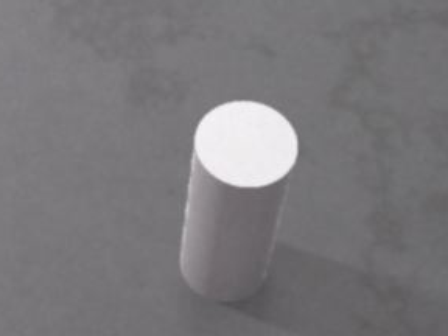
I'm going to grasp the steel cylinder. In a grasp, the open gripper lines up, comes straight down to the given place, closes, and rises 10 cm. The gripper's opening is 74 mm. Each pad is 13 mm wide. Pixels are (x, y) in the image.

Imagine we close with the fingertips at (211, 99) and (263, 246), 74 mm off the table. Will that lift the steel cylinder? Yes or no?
Yes
